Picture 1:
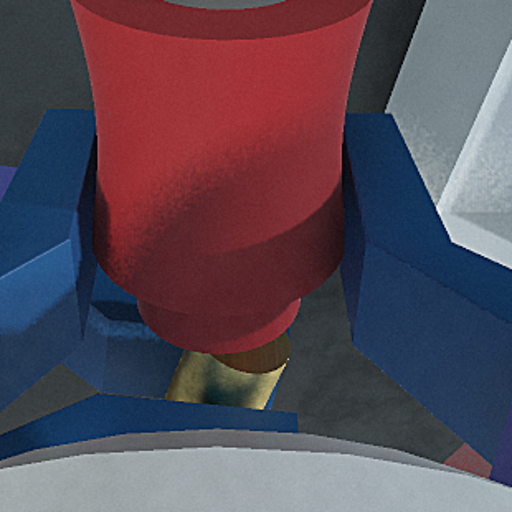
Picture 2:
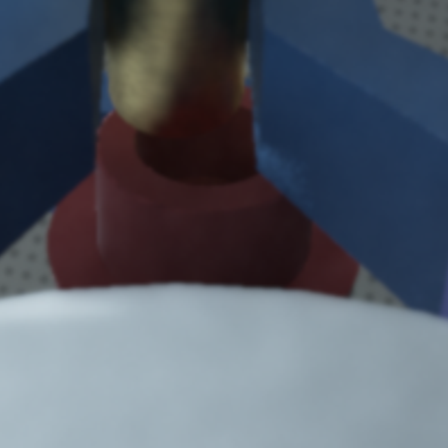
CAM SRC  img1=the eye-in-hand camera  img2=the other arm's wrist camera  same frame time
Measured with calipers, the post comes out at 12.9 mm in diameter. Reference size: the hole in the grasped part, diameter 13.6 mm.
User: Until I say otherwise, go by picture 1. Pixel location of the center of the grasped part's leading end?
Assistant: (218, 295)

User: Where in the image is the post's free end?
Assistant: (243, 334)

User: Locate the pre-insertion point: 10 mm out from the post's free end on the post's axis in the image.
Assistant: (269, 278)

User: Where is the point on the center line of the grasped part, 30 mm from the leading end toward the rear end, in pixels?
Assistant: (220, 89)

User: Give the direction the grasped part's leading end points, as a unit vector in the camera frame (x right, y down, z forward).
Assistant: [-0.03, 0.82, 0.57]

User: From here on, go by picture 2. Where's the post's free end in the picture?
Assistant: (176, 83)

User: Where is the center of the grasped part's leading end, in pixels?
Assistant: (206, 140)

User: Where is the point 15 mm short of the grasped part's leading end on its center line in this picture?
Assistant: (203, 263)

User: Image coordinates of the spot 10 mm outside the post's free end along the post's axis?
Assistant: (176, 147)

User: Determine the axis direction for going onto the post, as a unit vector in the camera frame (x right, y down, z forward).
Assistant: [0.00, -0.73, -0.69]

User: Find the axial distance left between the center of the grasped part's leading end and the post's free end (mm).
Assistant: 3 mm

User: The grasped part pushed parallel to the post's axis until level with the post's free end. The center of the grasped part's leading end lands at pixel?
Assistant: (206, 120)

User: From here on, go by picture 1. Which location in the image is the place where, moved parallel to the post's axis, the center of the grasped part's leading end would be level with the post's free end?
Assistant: (211, 312)

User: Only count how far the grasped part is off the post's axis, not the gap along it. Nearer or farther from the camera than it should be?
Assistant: farther

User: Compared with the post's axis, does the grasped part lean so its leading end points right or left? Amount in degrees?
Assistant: Right, 16°

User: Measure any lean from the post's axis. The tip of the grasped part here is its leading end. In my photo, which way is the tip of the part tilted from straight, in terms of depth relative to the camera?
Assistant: Away from the camera

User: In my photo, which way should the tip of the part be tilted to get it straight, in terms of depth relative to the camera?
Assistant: Toward the camera

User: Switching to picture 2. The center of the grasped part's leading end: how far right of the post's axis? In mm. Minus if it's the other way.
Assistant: 3

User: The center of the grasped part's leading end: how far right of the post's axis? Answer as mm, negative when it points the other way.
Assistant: 3

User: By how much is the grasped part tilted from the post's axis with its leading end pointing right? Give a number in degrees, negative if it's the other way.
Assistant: 0
